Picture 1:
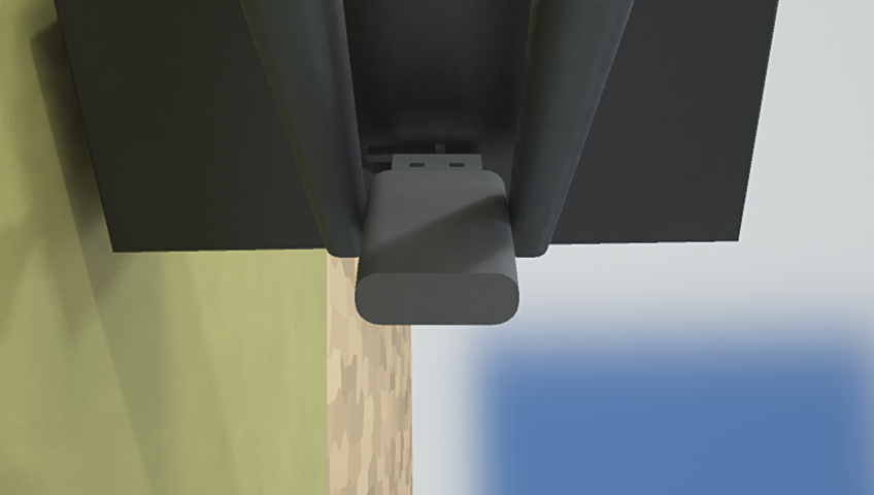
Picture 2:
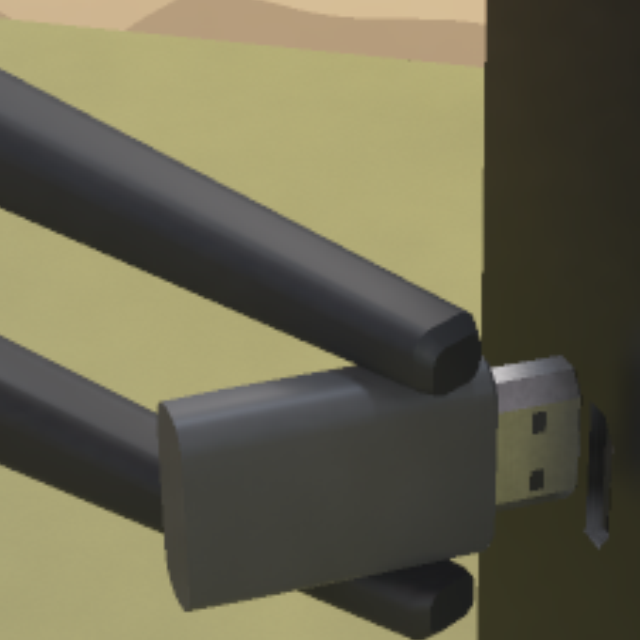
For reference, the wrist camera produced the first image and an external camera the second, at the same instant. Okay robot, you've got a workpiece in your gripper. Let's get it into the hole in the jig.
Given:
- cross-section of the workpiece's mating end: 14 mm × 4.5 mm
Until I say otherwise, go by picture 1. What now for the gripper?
Move the workpiece 5.9 mm left and 0.6 mm away from the camera. Then guide it straight in.
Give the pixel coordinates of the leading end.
[436, 166]
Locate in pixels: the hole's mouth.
[400, 159]
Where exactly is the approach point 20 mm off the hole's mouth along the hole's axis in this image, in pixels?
[395, 217]
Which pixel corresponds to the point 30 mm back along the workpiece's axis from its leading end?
[436, 263]
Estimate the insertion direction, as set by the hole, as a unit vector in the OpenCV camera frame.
[0.00, -0.50, 0.87]
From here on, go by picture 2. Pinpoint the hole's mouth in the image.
[599, 480]
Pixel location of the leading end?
[570, 431]
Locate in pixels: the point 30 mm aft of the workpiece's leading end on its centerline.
[265, 490]
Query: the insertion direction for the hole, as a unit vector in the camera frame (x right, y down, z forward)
[0.94, -0.21, 0.29]
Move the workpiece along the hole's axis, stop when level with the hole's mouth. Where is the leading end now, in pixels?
[601, 425]
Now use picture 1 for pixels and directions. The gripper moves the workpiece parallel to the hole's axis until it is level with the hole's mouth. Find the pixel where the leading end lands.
[437, 158]
